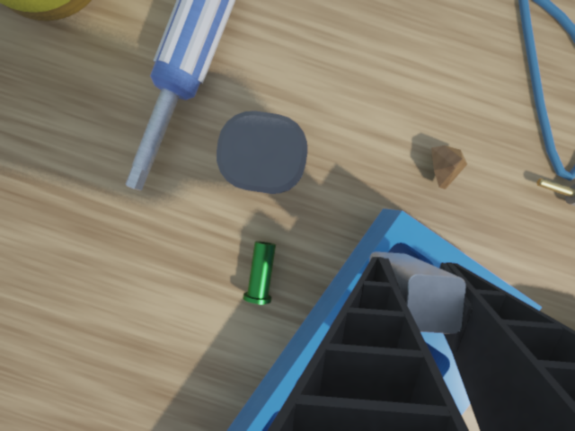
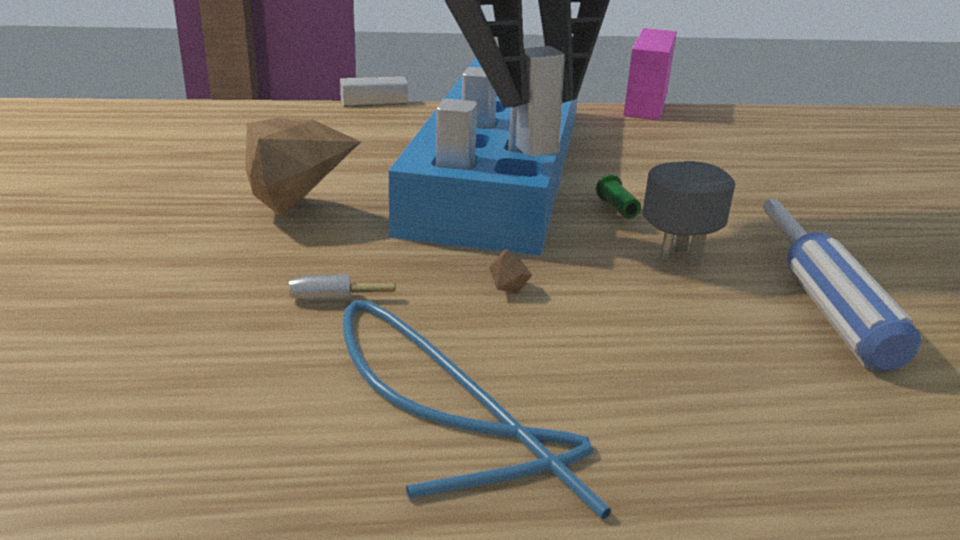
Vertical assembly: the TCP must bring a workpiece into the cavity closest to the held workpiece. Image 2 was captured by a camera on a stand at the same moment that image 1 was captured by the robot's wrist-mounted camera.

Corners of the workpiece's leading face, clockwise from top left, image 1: (370, 251), (410, 254), (406, 294), (366, 291)
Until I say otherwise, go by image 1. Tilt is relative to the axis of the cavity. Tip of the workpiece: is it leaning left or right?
Left.
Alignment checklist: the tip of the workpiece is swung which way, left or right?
left
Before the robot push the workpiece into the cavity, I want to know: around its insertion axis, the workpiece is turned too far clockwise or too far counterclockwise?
Too far counterclockwise
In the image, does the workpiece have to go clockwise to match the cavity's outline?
Yes.
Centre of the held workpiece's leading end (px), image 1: (388, 272)
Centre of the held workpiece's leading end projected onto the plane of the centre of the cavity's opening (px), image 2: (536, 166)
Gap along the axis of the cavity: 8.3 mm
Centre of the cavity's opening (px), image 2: (518, 167)
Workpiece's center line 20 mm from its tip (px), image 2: (539, 106)
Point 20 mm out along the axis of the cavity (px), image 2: (521, 124)
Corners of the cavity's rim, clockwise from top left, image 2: (499, 157), (543, 161), (538, 177), (492, 172)
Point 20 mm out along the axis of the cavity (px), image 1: (420, 283)
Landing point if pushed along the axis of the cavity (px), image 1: (383, 268)
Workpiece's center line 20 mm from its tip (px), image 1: (406, 284)
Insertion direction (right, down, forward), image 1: [0.02, -0.05, 1.00]
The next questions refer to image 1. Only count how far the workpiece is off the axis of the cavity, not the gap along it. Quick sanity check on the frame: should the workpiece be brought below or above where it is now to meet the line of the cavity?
Below
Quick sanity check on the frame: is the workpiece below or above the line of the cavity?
Above
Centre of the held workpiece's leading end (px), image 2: (537, 148)
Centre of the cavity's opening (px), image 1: (404, 272)
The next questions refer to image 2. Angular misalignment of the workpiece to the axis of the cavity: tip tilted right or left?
Right
